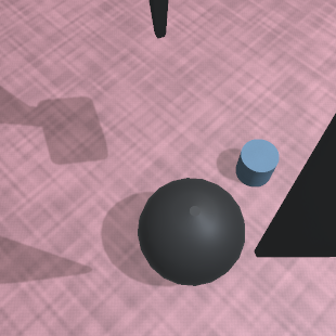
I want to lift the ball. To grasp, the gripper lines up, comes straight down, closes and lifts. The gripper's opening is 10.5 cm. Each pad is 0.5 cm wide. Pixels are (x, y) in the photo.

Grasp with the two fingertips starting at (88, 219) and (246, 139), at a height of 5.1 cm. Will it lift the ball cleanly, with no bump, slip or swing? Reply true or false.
false
